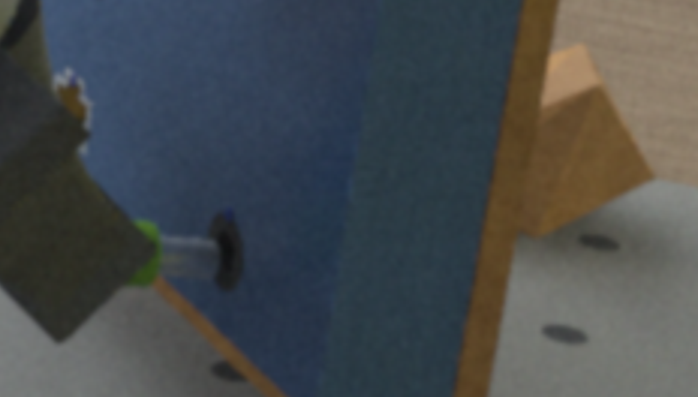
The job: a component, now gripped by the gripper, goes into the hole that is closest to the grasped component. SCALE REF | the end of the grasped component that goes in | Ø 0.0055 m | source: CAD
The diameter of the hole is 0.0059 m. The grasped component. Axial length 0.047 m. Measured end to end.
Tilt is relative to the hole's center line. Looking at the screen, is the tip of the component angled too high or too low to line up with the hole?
Too low
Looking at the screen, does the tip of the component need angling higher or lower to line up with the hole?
Higher
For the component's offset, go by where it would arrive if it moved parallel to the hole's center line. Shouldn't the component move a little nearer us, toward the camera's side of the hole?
Yes
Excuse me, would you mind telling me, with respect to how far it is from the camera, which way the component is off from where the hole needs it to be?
Too far from the camera
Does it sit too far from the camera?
Yes.
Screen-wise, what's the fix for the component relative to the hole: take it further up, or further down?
Take it further up on the screen.
